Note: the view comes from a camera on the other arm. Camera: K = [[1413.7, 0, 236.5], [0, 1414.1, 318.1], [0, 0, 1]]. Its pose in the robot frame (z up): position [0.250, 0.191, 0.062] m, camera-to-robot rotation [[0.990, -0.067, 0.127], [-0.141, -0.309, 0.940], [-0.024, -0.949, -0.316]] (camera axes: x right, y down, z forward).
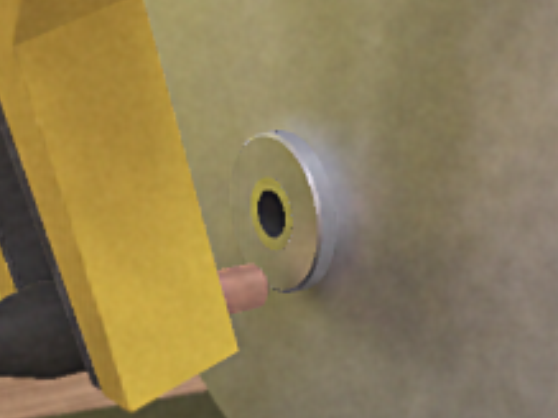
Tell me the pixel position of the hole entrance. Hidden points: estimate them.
(271, 213)

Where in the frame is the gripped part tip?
(259, 284)

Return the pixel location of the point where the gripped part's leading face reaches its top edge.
(256, 269)

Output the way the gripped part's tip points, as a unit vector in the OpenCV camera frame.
[0.84, -0.19, 0.51]

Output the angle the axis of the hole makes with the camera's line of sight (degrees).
57°

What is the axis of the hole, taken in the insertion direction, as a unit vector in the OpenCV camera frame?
[0.84, -0.19, 0.51]

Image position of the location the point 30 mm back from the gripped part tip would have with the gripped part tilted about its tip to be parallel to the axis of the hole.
(36, 332)

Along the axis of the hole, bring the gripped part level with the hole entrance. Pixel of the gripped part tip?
(275, 281)

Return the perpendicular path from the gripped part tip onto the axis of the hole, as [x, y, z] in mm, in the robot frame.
[-0.3, 0.6, 8.4]

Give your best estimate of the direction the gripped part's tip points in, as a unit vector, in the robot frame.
[0.91, 0.42, 0.00]

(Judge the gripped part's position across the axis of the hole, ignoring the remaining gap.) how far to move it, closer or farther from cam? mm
closer, 2.1 mm

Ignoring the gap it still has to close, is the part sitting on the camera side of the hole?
No
